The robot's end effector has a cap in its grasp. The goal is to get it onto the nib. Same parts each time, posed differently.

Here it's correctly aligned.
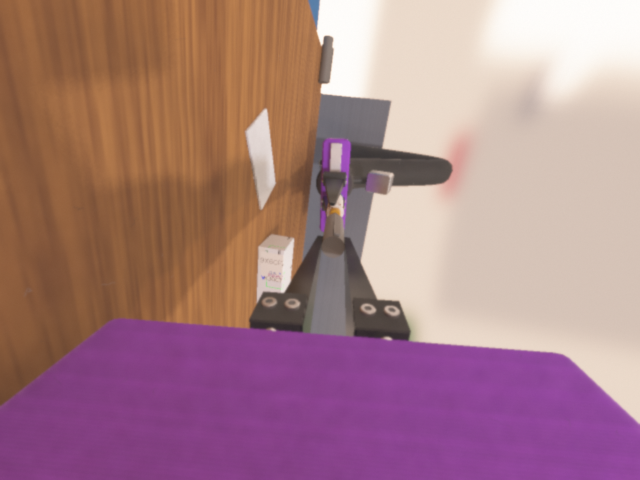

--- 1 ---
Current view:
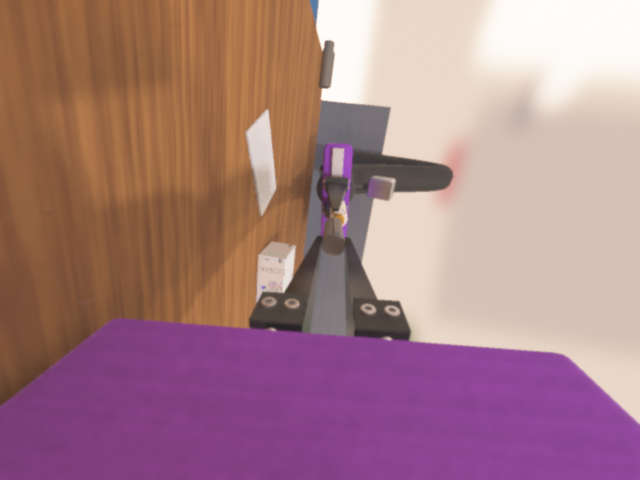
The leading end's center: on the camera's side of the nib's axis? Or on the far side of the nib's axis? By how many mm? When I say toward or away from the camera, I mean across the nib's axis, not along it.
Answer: 1 mm to the far side
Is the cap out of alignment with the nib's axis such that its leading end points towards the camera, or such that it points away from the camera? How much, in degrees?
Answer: 3 degrees away
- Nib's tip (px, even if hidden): [338, 223]

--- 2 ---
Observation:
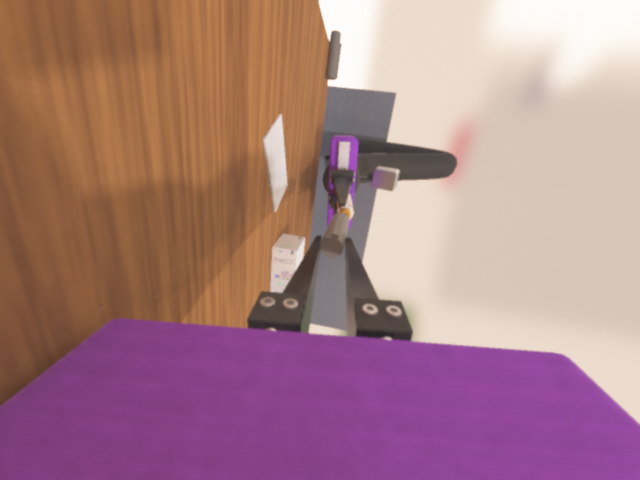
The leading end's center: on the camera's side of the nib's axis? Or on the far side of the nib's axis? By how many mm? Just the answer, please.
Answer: 5 mm to the camera's side
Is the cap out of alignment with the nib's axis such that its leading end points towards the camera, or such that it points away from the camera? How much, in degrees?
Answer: 1 degree away
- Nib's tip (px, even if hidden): [345, 217]

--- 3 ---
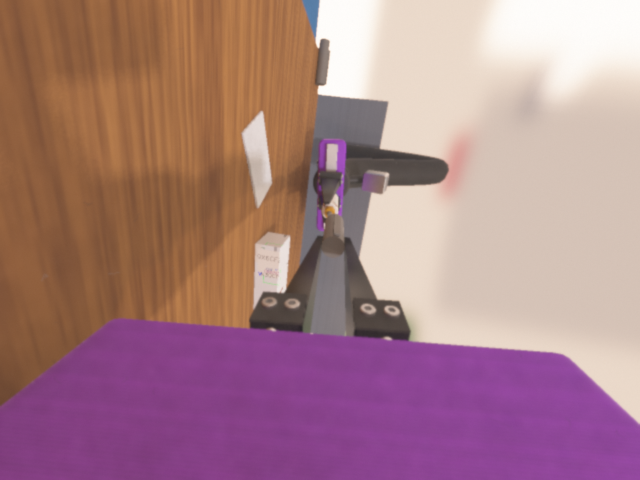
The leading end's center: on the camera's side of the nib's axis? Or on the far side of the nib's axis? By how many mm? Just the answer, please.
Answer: 1 mm to the camera's side
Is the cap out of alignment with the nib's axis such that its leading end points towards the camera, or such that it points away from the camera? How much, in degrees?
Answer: 0 degrees
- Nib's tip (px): [329, 215]

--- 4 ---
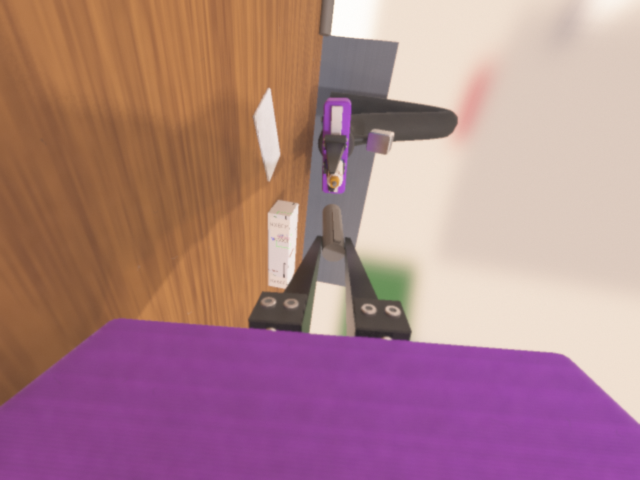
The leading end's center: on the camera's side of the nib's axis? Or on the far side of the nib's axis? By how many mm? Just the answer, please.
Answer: 2 mm to the far side
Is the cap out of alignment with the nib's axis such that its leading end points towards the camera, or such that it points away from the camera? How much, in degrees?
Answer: 3 degrees towards
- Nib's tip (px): [334, 185]
